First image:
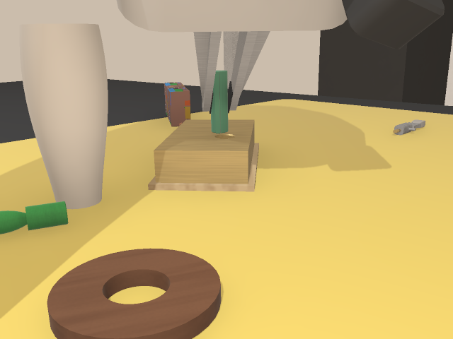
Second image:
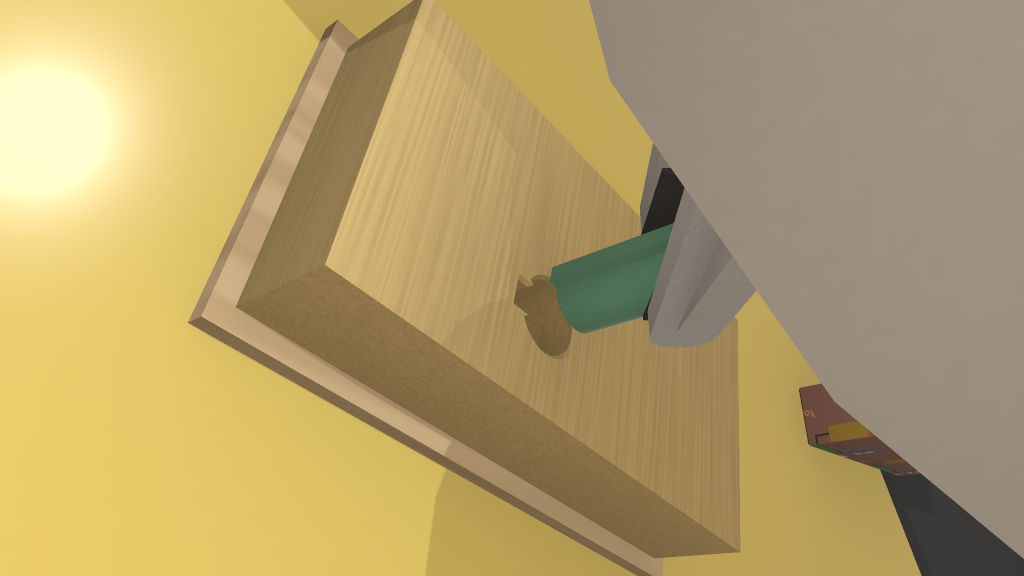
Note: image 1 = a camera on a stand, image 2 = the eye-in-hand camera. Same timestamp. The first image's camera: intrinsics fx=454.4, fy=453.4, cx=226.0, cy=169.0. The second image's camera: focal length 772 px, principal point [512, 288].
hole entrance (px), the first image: [225, 136]
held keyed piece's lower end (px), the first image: [219, 131]
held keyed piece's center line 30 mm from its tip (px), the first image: [218, 82]
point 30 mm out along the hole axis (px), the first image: [224, 86]
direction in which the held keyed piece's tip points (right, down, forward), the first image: [0.01, 0.96, 0.27]
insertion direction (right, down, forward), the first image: [0.01, 0.96, 0.27]
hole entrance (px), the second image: [551, 316]
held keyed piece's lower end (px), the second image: [576, 300]
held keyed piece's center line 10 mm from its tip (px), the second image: [632, 282]
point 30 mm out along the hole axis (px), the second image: [736, 257]
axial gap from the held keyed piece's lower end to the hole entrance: 2.5 mm
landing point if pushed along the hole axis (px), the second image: [563, 304]
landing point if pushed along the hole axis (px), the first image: [219, 135]
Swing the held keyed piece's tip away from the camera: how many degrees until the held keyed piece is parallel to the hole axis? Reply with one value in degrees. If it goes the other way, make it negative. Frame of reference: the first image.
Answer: 0.0
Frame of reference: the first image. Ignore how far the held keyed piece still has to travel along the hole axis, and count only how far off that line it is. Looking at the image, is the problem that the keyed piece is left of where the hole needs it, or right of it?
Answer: It's left of it.
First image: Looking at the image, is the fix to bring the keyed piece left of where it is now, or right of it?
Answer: The fix is to bring it right.
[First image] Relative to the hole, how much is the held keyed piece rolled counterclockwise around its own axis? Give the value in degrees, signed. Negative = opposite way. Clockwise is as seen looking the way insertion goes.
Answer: -2.8
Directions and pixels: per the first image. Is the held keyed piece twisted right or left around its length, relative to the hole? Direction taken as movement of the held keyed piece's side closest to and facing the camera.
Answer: left
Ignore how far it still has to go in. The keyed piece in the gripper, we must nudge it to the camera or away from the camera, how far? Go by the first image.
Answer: To the camera, 2.8 mm.
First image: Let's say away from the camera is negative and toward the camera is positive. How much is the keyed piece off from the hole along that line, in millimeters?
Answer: -2.8 mm
